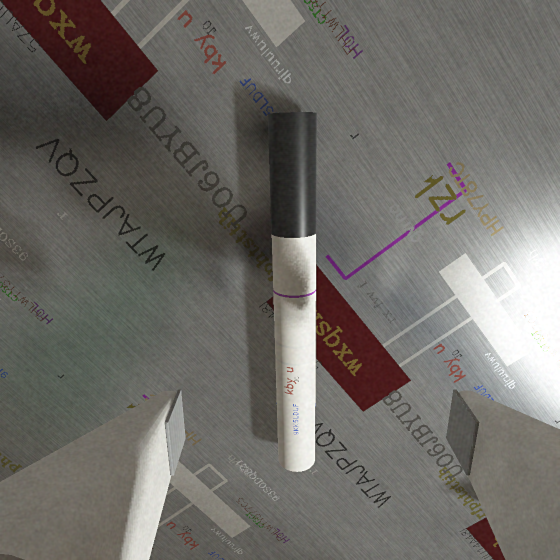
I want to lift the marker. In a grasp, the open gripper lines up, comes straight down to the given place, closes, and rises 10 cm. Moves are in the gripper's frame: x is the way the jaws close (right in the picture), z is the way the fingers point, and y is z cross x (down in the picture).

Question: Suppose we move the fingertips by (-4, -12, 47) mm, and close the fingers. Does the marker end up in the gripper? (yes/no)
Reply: yes

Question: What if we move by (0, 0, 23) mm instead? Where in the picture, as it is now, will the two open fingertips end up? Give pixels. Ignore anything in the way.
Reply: (198, 371) and (423, 371)
